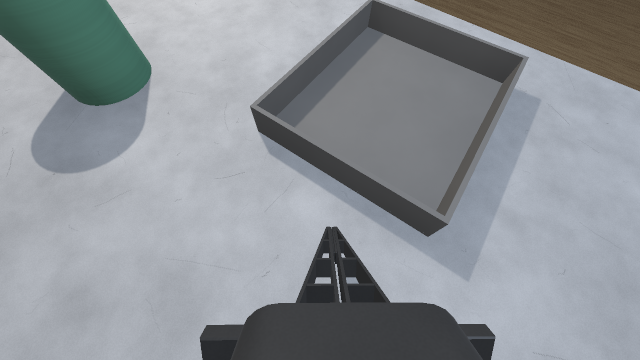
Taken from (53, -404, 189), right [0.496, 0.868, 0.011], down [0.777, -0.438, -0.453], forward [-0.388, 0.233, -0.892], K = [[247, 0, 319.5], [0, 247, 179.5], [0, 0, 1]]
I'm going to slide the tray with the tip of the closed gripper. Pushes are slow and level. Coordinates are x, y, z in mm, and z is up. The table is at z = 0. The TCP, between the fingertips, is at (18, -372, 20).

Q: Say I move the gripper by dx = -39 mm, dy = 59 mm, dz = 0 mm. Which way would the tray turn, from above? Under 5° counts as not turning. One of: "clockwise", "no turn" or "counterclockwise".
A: no turn
